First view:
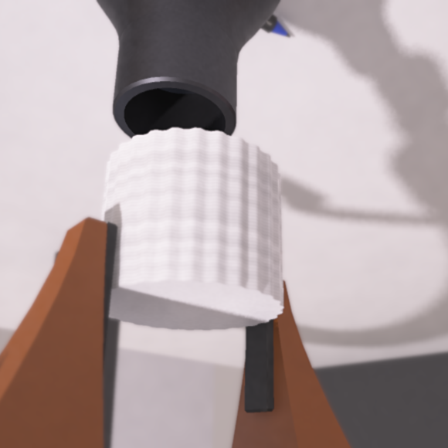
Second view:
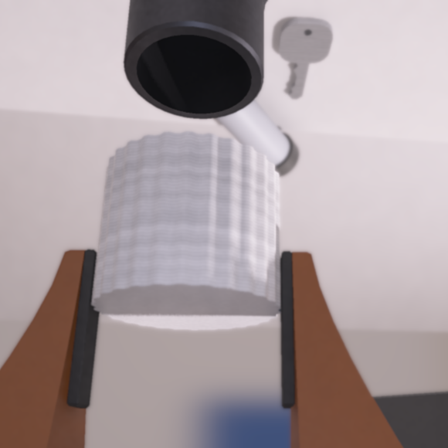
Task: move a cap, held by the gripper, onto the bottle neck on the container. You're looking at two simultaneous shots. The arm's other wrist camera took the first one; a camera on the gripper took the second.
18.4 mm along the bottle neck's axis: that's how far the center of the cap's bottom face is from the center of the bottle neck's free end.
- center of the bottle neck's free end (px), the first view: x=175, y=121
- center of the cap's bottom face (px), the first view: x=195, y=179
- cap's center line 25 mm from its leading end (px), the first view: x=190, y=295
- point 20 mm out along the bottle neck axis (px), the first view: x=170, y=200
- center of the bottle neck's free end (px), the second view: x=194, y=78
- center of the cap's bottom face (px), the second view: x=194, y=180
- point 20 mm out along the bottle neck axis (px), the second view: x=190, y=166
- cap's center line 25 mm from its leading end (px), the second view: x=189, y=297
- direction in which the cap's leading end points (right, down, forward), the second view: [0.00, -0.95, 0.31]
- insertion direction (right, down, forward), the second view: [0.00, -0.95, 0.31]
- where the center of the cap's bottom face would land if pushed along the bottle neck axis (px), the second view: x=198, y=105
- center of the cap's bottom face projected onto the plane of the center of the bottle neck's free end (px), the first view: x=198, y=104
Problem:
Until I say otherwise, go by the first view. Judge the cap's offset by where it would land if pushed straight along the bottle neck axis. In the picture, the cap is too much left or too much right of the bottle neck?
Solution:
Too much right
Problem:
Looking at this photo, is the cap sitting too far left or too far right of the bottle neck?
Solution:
It's sitting too far right.
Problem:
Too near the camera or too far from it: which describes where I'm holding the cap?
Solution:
Too near the camera.
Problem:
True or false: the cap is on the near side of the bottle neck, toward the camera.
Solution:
True
